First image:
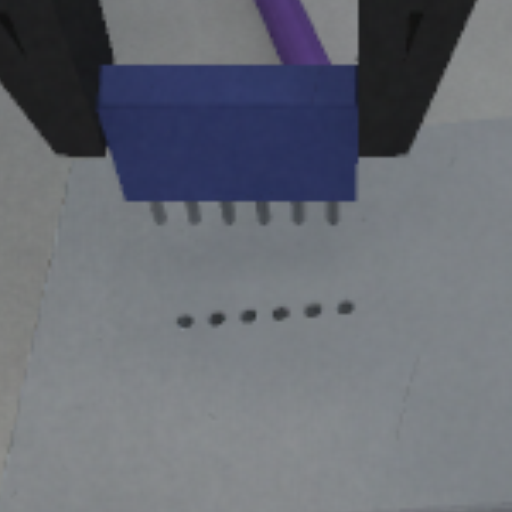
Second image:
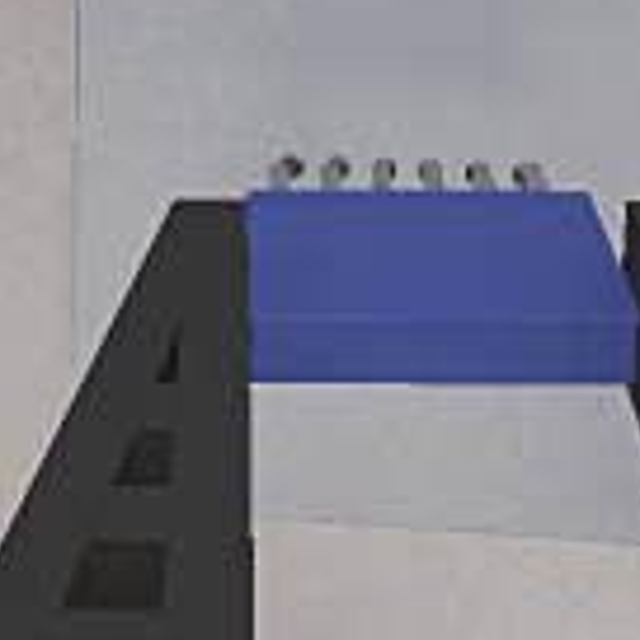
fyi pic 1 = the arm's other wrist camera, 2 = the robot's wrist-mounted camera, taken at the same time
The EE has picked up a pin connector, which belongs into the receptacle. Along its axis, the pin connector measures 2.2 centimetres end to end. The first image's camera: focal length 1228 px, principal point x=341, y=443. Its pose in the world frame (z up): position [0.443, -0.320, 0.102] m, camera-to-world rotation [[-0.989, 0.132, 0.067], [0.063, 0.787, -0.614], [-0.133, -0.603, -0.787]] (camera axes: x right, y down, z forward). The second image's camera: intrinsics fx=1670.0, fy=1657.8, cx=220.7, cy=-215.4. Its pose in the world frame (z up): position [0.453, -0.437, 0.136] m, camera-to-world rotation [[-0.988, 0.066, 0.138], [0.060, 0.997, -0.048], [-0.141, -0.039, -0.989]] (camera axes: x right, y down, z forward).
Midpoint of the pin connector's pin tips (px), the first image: x=246, y=218
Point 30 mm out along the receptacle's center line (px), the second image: x=390, y=270
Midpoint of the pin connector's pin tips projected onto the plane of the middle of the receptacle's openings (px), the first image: x=267, y=298
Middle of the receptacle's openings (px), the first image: x=264, y=314
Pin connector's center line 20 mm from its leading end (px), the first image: x=230, y=96
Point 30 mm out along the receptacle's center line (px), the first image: x=201, y=80
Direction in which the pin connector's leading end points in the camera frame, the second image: [0.01, -0.25, 0.97]

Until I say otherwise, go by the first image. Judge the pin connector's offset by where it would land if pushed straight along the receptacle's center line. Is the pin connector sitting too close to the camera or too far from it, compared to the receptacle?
Too far

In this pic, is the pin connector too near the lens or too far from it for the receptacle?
Too far
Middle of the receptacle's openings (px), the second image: x=406, y=171

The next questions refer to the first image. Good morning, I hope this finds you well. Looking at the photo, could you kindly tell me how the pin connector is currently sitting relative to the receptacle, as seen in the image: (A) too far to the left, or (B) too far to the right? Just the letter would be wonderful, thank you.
B

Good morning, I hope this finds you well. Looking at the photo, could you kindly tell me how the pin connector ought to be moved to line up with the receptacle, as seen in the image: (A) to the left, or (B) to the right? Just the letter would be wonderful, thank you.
A

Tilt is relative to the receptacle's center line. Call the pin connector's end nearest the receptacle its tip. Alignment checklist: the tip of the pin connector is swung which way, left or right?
left

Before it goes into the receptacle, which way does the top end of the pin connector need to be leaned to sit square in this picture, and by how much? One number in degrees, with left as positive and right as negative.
3°
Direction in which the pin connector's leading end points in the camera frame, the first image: [0.00, 0.35, 0.94]
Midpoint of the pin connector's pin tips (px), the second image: x=405, y=170
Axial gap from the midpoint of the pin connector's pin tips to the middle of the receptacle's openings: 11.5 mm
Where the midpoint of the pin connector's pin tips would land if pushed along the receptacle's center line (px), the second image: x=410, y=141

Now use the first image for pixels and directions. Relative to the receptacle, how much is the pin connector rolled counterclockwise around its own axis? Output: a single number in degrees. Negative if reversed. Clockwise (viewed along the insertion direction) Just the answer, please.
0

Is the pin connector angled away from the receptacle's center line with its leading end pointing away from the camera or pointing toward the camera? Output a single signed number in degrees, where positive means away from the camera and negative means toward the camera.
18

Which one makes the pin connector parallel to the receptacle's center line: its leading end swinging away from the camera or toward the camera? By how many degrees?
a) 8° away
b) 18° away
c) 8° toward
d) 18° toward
d

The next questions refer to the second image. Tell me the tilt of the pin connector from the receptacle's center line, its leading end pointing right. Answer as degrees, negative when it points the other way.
-7

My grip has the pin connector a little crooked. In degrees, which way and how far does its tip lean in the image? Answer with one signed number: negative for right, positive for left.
7°
